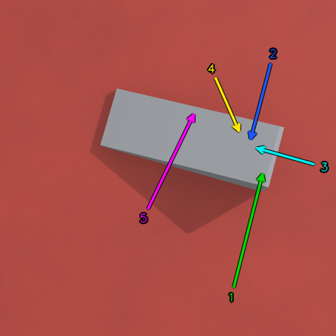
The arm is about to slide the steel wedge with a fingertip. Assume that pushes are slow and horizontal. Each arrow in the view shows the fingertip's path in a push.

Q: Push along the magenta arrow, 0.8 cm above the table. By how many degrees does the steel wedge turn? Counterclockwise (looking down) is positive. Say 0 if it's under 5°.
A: -46
